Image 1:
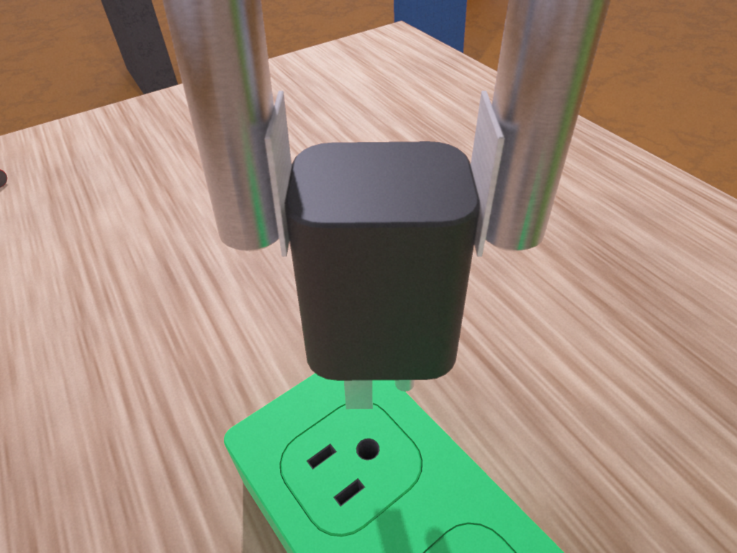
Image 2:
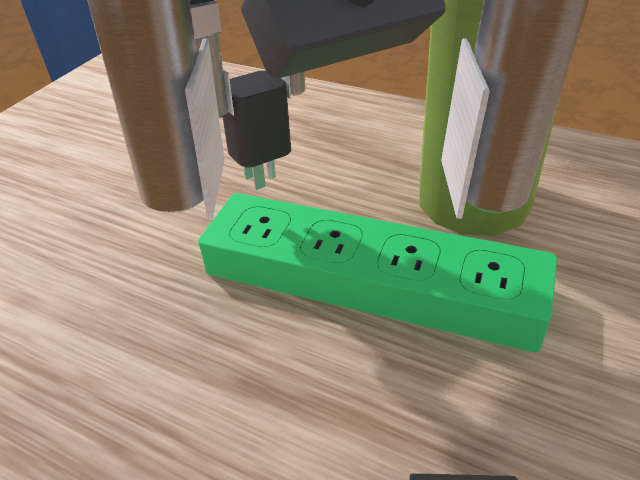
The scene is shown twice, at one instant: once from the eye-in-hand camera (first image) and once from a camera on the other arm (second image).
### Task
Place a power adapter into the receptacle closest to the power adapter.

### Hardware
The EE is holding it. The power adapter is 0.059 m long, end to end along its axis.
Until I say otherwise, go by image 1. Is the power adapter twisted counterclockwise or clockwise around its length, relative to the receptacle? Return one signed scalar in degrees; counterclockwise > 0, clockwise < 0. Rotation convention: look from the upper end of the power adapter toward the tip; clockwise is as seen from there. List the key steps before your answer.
Across its tip, its midline runs from (347, 385) to (414, 384)
Matched to the receptacle, that would run from (353, 402) to (405, 368)
So it's rolled about 38° clockwise
=> -38
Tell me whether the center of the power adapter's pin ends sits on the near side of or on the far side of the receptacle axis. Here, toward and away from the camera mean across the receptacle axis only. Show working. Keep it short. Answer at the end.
Image 1: tip at (380, 384), receptacle at (350, 462)
Image 2: tip at (263, 180), receptacle at (260, 225)
Let g be the gap along the axis, d the offset away from image 1's camera, and s the offset to the right in image 1
s ≈ 9.8 mm
In image 1 it looks 16.3 mm out along the axis: 0.44 g + 0.89 d - 0.06 s = 16.3
In image 2 it looks 25.9 mm out along the axis: 0.77 g + 0.57 d + 0.3 s = 25.9
Solving: g = 24.9 mm, d = 6.7 mm
=> Far side
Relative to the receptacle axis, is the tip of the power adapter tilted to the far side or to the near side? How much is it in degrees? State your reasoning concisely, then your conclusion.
Tip at (380, 384)
50 mm back along its center line: (381, 221)
If it were straight, that would be at (370, 228)
The difference has a component of 5.8 px to the far side
At about 3.56 px/mm, that's 5.8 / 3.56 = 1.6 mm
Its upper end leans asin(1.6 / 50) = 2° that way, so its tip points to the near side
=> Near side, 2°
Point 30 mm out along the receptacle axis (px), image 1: (340, 401)
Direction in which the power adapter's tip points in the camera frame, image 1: [0.01, 0.73, 0.68]
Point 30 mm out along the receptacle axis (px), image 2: (254, 185)
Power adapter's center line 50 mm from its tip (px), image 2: (253, 100)
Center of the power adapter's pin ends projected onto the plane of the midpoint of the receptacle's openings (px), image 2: (267, 213)
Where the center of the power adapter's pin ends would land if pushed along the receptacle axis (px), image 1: (383, 435)
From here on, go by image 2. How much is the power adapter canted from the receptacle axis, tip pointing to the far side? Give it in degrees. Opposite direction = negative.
-3
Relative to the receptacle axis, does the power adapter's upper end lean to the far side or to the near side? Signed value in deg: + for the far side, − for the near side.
+3
